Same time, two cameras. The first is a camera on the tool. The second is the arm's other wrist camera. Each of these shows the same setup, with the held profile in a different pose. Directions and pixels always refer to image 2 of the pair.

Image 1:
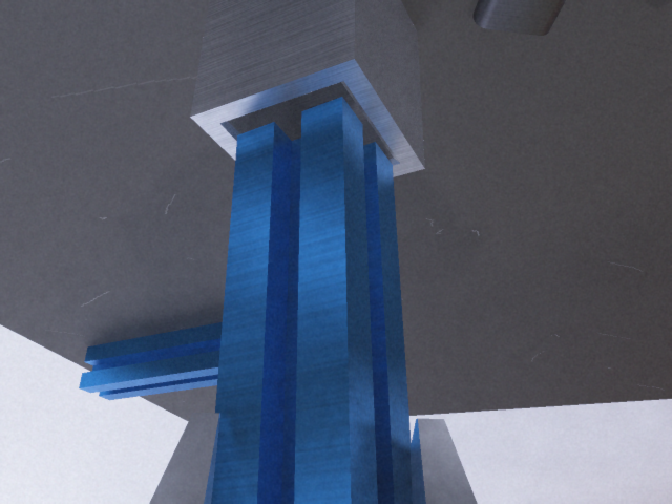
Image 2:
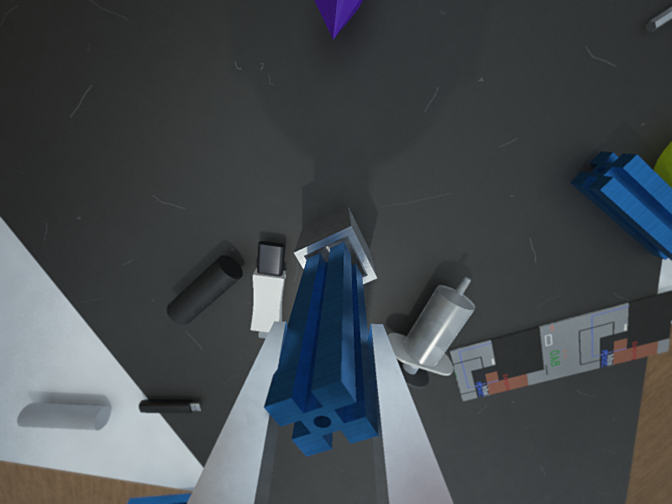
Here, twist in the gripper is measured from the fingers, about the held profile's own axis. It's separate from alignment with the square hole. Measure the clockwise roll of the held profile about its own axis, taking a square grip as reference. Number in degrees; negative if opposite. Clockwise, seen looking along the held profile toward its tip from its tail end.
-29
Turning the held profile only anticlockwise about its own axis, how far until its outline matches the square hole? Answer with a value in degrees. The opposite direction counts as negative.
-1
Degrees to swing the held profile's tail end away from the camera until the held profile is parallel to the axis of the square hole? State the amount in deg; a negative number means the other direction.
-1
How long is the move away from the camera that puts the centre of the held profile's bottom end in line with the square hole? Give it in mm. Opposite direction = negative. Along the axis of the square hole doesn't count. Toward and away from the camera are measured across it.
0
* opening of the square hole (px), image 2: (336, 265)
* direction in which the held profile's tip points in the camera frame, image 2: [0.03, -0.41, 0.91]

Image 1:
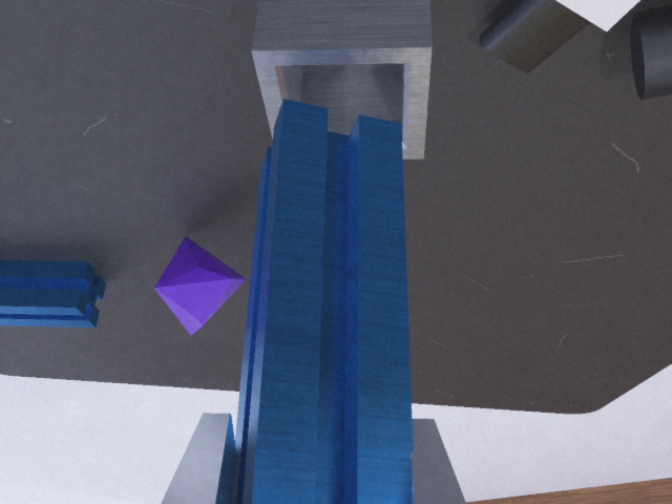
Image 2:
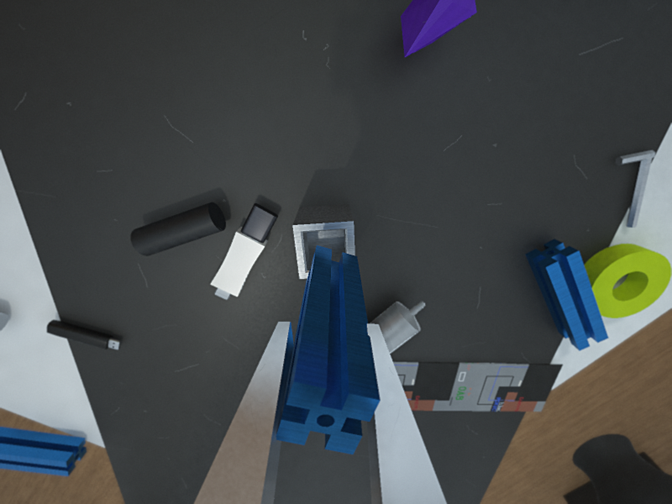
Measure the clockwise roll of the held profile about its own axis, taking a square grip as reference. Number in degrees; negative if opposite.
+15
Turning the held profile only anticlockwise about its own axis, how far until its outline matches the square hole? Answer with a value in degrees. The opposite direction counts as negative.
+20
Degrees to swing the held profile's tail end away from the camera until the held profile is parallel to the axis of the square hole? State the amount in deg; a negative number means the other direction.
0
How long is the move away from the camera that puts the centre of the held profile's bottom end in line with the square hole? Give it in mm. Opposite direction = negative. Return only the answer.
-4
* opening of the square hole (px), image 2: (325, 251)
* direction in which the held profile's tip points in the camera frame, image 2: [0.00, -0.40, 0.92]

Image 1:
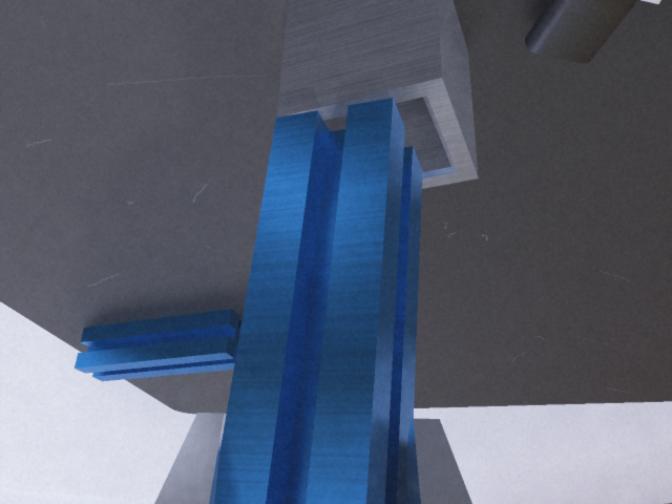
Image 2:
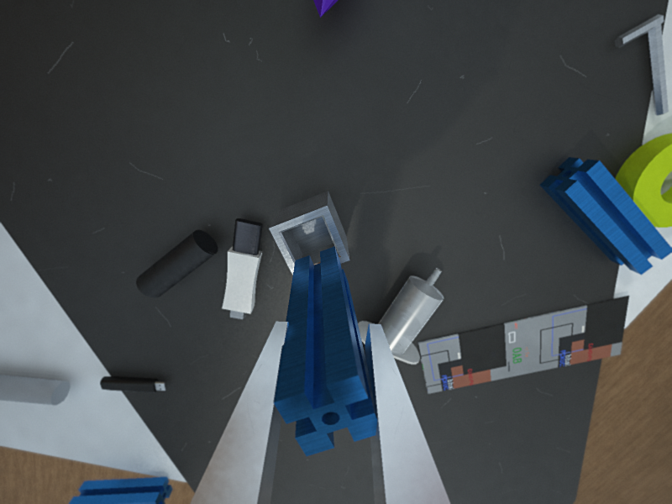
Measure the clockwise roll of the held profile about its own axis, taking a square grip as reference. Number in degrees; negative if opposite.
-21
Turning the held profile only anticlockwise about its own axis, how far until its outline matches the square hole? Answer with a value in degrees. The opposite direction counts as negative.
+2
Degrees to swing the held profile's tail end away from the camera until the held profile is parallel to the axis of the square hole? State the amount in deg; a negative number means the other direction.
+1
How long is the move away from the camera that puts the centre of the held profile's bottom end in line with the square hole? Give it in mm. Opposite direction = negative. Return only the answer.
-10
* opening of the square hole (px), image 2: (310, 244)
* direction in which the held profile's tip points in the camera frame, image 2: [-0.07, -0.37, 0.92]

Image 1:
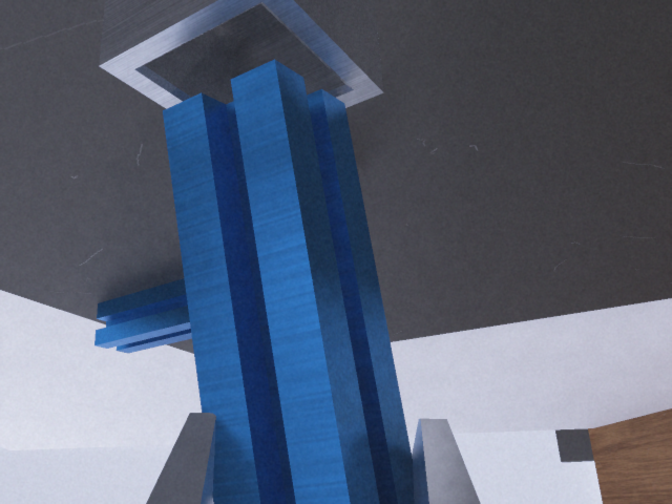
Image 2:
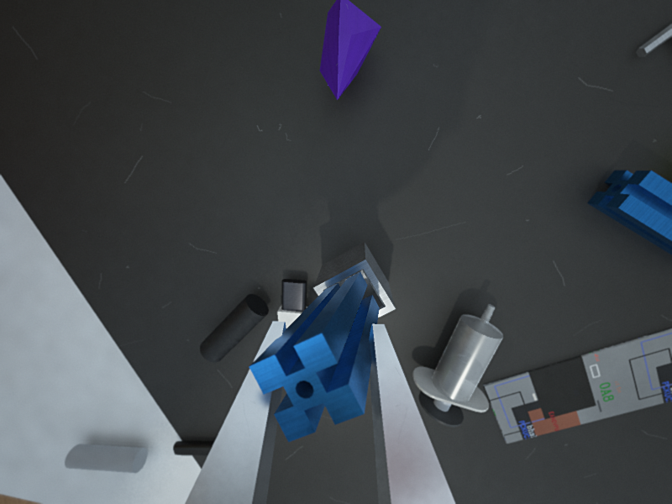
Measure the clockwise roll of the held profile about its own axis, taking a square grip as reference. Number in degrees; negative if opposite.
-30
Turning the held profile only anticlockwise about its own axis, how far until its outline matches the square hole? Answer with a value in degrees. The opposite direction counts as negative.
+2
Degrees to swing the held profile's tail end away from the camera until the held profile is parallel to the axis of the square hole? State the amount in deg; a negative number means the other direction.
+10
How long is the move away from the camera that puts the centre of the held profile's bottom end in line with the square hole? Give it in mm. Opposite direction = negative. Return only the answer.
+2
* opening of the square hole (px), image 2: (354, 298)
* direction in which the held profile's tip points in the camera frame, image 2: [0.19, -0.10, 0.98]
